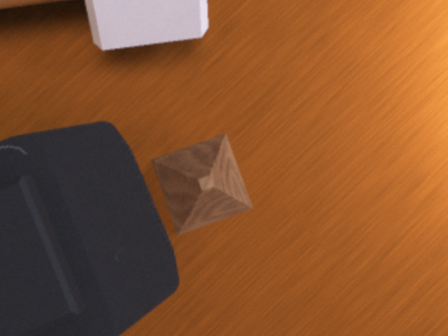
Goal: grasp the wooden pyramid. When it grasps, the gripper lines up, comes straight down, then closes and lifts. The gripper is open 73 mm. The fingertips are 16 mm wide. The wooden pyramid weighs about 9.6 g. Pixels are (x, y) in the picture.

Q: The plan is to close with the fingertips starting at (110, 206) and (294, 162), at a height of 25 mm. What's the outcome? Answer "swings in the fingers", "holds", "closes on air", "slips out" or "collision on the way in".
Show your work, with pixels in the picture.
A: Way in: clear.
The fingers overlap it by 12 mm from their tips.
Width at the pads: 14 mm
Once gripped, the pads press on it about 20° from head-on.
Weight: about 9.6 g
Center of mass: (202, 183), 0 mm horizontally from the middle of where it's gripped
The pads can hold that.
Answer: holds
